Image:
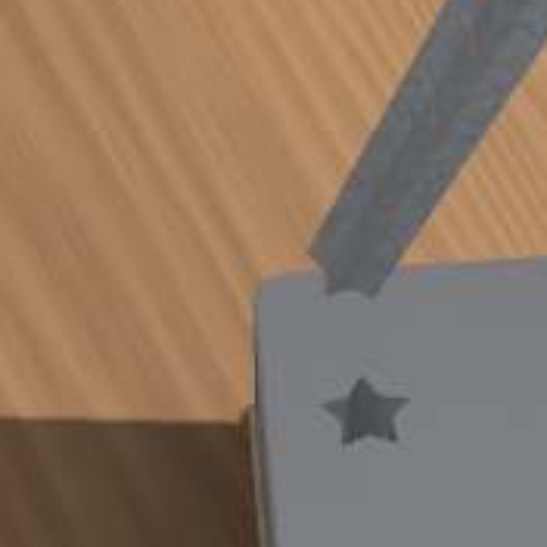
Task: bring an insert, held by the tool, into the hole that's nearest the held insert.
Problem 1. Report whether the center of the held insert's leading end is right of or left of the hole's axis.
left
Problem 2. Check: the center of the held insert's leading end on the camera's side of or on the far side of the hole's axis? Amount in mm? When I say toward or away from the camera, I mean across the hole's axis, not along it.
camera's side, 3.4 mm
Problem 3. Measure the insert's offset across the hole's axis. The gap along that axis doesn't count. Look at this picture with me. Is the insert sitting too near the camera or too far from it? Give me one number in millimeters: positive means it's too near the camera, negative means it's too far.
+3.4 mm
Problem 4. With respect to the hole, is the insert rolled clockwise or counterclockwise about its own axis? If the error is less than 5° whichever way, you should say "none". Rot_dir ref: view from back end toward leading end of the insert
none
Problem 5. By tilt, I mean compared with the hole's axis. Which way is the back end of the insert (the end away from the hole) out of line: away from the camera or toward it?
Toward it
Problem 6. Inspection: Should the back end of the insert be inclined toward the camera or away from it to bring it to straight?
The back end should be inclined 18.1° away from the camera.
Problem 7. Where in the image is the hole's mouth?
(366, 413)
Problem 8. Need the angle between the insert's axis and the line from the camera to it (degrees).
25.2°
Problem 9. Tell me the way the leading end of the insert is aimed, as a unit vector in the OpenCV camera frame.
[-0.16, 0.40, 0.90]
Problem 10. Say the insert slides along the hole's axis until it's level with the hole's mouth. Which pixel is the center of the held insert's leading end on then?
(341, 439)
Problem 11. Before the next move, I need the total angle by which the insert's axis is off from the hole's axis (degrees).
21.9°
